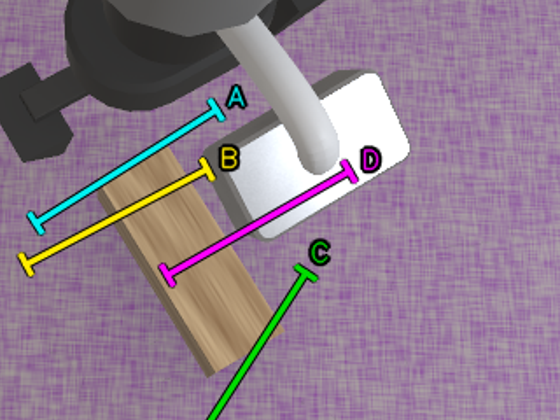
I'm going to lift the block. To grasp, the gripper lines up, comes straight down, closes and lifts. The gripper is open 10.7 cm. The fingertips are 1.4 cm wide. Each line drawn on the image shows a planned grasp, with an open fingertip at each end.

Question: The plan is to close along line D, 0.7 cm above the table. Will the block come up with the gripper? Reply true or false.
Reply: false
